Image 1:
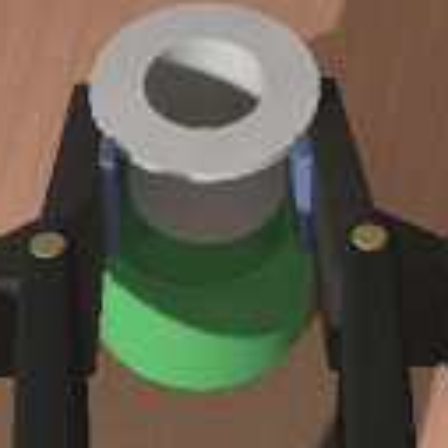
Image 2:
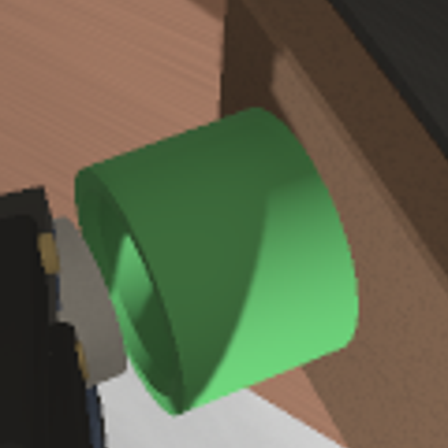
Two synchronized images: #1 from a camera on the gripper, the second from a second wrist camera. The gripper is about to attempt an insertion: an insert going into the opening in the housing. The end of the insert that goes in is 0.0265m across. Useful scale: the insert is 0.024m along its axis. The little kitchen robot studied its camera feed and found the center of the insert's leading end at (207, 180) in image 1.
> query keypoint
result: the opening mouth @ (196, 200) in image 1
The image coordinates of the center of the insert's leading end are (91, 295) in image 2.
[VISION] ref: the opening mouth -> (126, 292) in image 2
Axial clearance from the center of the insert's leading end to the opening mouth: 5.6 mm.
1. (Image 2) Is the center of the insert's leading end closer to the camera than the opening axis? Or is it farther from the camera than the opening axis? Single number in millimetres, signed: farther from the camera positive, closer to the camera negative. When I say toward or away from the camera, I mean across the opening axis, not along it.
-0.9
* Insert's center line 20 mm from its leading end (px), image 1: (204, 101)
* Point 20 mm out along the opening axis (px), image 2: (7, 338)
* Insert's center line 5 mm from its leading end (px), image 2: (61, 306)
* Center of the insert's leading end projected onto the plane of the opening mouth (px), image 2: (124, 283)
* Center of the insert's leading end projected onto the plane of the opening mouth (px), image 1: (207, 200)
